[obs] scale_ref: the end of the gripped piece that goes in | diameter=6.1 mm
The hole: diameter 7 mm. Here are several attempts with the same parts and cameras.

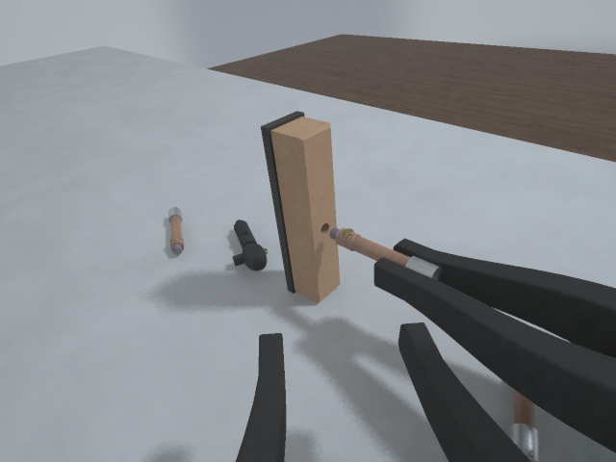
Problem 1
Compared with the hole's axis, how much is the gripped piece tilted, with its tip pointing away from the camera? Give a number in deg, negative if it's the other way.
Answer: 0
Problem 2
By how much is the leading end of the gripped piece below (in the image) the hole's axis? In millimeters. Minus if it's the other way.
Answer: 0.0
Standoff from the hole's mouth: 5.8 mm

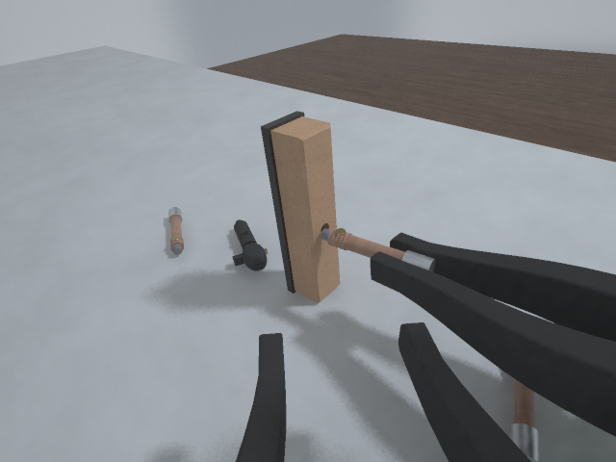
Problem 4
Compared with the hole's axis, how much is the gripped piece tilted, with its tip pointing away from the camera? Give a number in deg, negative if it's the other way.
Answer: -5
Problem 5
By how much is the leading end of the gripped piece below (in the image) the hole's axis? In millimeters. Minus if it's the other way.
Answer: 2.5
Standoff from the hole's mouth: 2.1 mm

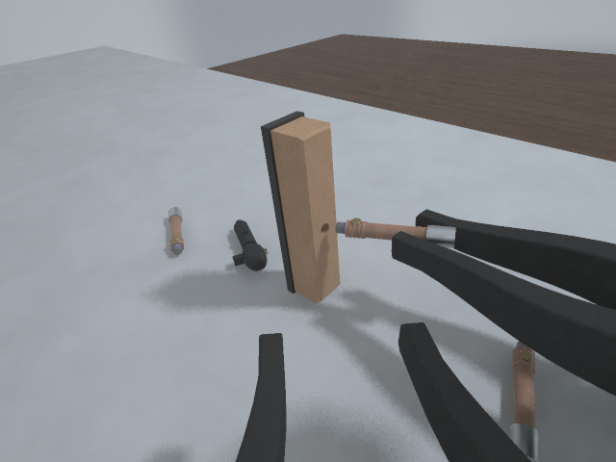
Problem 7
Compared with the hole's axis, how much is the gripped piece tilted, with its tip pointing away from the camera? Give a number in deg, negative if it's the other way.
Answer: -18
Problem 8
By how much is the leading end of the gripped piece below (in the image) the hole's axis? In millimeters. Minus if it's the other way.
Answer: -3.5
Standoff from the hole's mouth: 5.9 mm

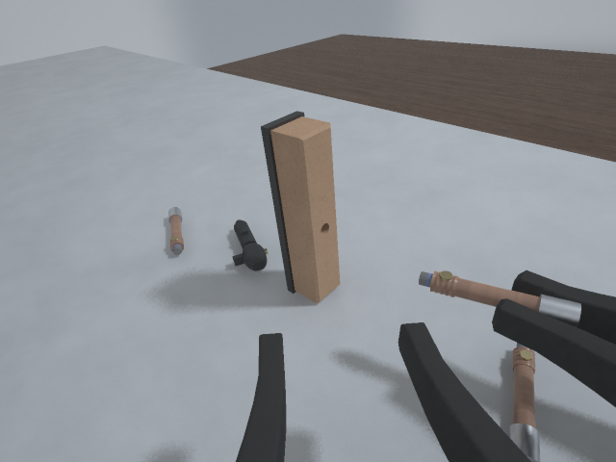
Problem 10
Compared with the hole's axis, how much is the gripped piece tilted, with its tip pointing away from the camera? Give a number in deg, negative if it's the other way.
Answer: -9
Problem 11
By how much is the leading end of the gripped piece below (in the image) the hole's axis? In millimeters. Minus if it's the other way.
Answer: 2.7
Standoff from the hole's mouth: 60.0 mm

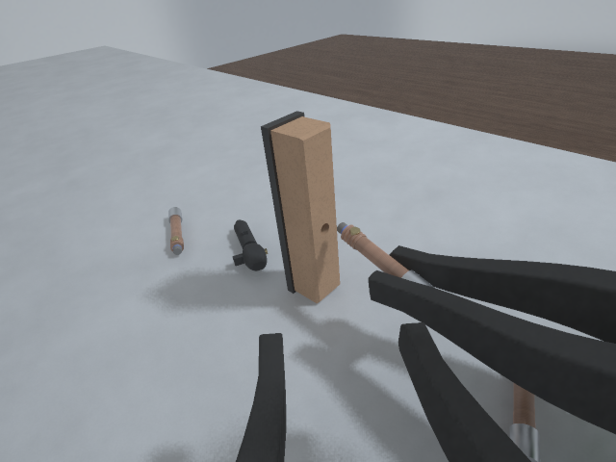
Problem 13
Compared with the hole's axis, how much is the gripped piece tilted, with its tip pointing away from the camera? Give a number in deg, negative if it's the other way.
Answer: 1
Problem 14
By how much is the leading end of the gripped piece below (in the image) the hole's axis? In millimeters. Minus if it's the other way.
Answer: -4.6
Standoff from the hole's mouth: 7.0 mm
